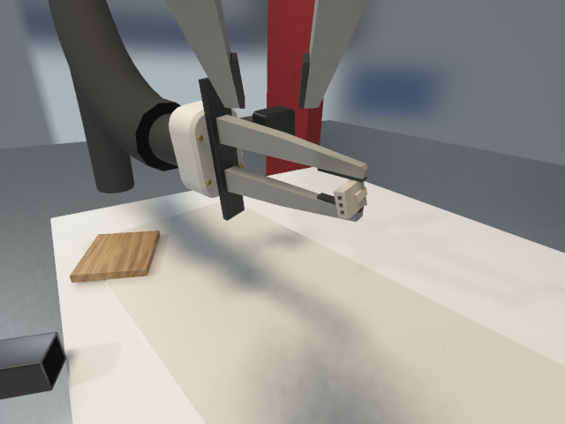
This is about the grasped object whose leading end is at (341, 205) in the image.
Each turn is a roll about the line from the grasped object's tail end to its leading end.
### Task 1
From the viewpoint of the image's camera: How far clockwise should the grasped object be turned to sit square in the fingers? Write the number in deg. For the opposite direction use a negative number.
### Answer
14

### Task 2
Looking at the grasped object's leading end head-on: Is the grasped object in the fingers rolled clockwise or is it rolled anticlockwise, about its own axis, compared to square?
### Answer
Anticlockwise
